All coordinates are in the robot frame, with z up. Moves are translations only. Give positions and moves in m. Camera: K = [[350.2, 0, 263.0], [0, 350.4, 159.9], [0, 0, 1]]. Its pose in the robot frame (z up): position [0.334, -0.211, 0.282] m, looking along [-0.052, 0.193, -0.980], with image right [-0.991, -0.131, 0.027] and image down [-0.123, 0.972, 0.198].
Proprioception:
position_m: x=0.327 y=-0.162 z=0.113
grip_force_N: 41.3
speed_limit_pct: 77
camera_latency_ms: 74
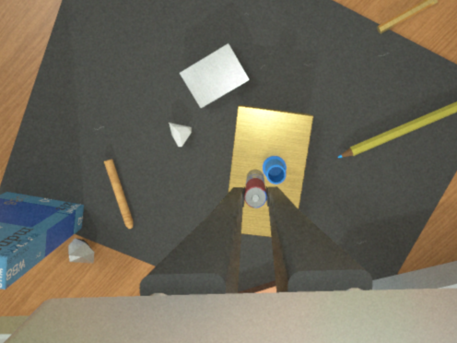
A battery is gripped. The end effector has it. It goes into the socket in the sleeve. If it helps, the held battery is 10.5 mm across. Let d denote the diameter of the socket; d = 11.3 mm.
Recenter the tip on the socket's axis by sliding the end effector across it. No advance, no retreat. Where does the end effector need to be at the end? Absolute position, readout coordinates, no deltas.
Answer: x=0.312 y=-0.157 z=0.113
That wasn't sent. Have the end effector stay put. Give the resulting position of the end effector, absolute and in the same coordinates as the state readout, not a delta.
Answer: x=0.327 y=-0.162 z=0.113
